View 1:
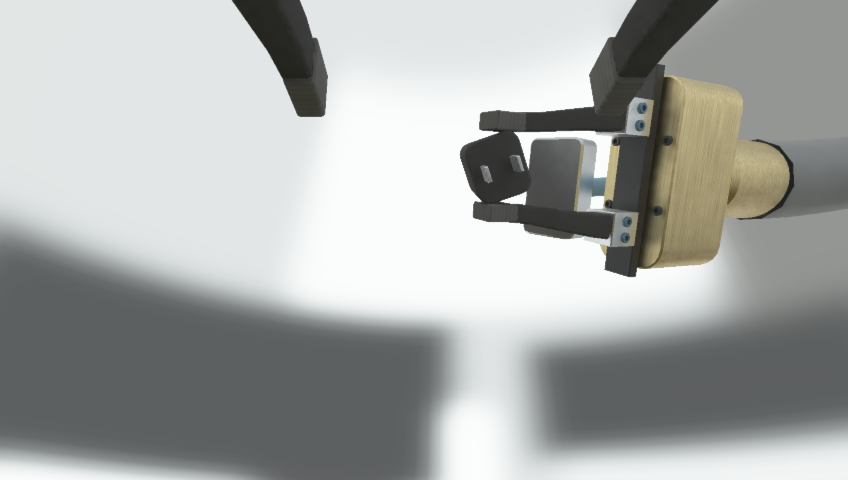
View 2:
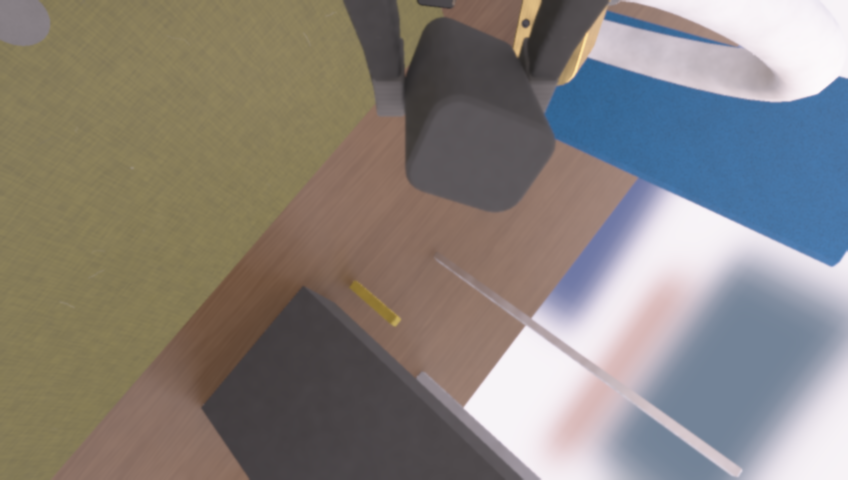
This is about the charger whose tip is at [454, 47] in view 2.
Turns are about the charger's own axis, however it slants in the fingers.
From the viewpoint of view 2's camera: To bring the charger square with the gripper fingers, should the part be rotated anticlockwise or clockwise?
anticlockwise
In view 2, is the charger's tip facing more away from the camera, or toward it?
away
